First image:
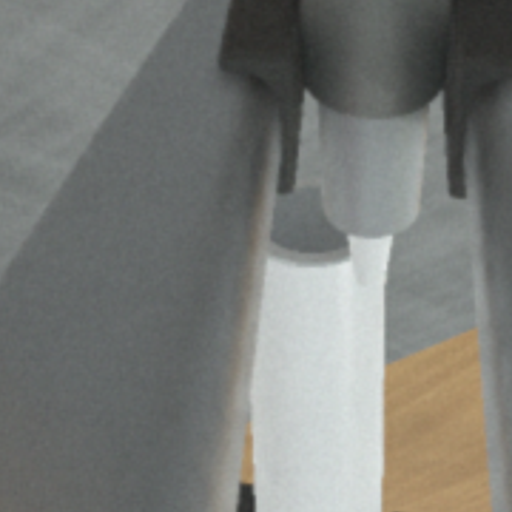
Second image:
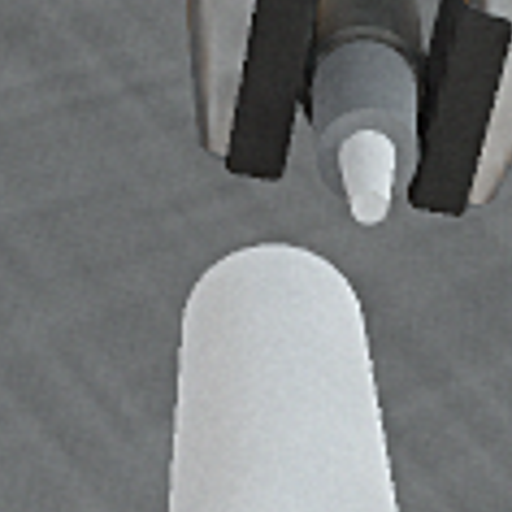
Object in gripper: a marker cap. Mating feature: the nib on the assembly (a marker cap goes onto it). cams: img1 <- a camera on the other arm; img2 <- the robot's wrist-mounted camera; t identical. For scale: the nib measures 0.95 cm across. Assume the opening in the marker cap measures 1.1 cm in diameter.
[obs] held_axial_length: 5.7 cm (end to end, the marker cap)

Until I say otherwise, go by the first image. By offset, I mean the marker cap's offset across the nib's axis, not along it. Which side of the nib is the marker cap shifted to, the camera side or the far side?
The far side, 10.7 mm.
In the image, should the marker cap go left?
No
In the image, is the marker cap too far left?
Yes
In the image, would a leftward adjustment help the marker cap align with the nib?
No
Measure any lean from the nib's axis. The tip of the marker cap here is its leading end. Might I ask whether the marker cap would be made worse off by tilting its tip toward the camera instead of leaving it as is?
No
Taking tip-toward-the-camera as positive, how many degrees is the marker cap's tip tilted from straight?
-9 degrees
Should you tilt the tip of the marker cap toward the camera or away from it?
toward
